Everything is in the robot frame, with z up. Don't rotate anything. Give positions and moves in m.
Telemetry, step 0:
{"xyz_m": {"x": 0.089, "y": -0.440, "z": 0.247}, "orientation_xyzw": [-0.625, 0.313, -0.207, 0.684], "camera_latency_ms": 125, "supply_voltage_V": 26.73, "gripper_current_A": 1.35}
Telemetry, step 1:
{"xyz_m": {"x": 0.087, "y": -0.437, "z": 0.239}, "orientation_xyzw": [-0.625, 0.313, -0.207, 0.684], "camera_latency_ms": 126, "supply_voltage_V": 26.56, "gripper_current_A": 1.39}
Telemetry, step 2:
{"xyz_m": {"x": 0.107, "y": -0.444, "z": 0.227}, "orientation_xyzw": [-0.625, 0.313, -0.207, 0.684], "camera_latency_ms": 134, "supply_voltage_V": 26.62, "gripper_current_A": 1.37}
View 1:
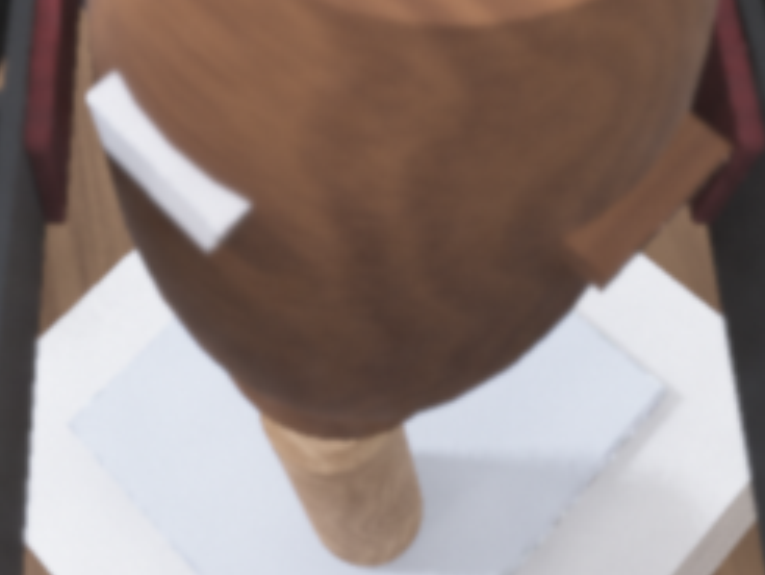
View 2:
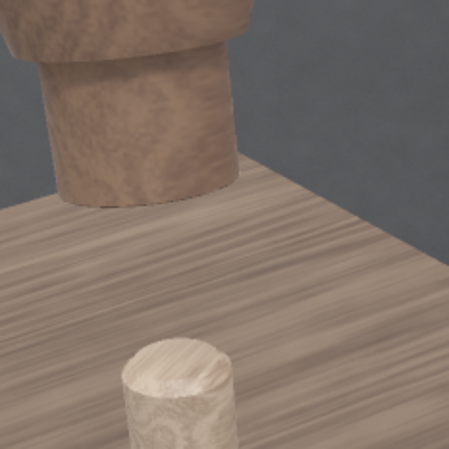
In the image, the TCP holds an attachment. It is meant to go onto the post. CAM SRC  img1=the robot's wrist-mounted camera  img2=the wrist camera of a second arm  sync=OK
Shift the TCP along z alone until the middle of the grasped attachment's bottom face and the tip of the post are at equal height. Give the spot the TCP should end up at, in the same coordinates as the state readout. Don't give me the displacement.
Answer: {"x": 0.107, "y": -0.444, "z": 0.198}
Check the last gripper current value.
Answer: 1.37 A
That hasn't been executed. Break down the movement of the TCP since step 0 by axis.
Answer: {"x": 0.018, "y": -0.004, "z": -0.020}
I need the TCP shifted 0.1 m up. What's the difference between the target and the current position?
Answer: {"x": 0.000, "y": 0.000, "z": 0.100}
